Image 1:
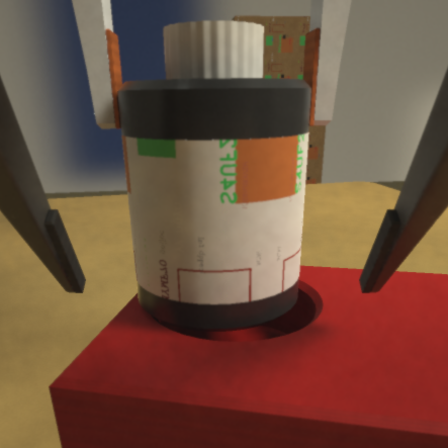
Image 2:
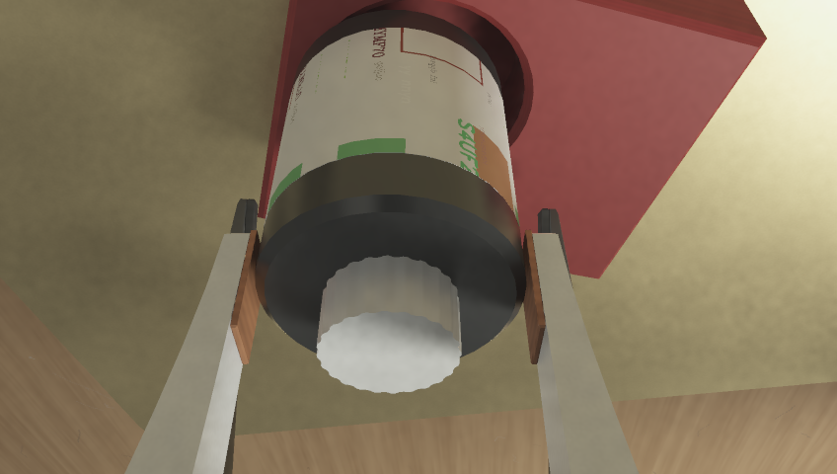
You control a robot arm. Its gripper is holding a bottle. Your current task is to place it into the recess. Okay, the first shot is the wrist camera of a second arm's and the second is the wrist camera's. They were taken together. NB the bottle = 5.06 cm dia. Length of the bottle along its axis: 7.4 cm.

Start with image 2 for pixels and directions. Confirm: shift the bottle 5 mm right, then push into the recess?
Yes. It's already straight, so go ahead.
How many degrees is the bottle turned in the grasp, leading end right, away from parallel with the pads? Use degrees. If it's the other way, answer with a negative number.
0.0
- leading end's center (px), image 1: [218, 297]
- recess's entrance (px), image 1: [234, 298]
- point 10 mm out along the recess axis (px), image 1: [234, 269]
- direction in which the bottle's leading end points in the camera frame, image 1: [0.01, 0.91, 0.42]
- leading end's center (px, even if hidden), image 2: [397, 99]
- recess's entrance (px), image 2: [419, 100]
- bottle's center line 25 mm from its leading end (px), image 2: [395, 167]
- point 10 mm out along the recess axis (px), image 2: [419, 126]
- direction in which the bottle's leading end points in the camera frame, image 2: [0.00, -0.73, 0.68]
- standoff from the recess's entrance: 0 mm
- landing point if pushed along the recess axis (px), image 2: [397, 98]
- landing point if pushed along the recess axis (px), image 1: [218, 298]
